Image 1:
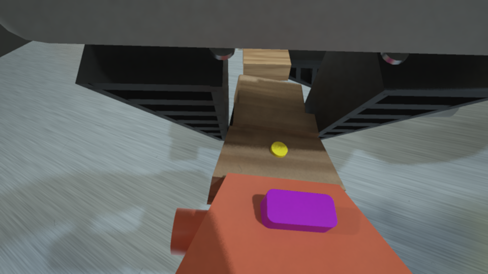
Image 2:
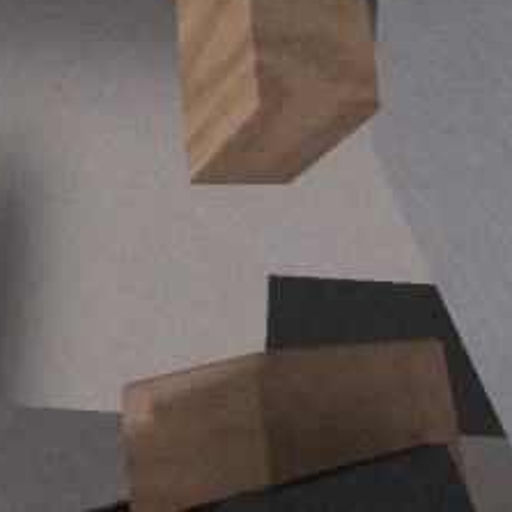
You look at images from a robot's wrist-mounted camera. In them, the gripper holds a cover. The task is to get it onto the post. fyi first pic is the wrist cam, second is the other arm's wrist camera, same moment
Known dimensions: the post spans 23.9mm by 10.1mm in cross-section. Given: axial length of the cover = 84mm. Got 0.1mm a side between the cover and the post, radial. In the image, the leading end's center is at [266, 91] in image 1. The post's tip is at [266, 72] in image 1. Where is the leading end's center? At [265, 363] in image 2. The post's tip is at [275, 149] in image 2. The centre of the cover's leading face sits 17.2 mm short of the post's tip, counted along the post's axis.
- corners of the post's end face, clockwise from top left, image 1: [243, 63], [291, 64], [287, 80], [243, 79]
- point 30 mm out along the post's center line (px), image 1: [271, 114]
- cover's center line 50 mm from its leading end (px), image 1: [271, 189]
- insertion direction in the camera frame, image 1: [-0.01, -0.78, 0.62]
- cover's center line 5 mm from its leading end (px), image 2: [274, 431]
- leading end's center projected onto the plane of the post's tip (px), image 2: [248, 153]
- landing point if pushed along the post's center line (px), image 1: [264, 69]

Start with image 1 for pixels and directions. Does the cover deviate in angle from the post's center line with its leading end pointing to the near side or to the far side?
near side

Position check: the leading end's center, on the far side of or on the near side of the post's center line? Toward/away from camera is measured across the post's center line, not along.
near side

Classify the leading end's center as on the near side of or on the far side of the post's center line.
near side

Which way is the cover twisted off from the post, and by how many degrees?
Clockwise, 8.7°

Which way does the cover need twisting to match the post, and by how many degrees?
Counterclockwise, 8.7°

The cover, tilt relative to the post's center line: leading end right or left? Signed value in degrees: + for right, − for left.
2.4

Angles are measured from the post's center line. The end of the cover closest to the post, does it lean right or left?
It leans right.

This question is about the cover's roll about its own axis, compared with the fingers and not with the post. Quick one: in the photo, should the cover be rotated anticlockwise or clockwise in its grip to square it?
It should be rotated anticlockwise in its grip.

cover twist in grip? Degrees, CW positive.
+8.7°

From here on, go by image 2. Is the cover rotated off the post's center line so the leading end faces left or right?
left

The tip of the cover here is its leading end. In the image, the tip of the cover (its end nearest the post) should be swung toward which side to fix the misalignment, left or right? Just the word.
right

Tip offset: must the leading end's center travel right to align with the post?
yes

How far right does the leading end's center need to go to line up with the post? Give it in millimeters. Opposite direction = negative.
2
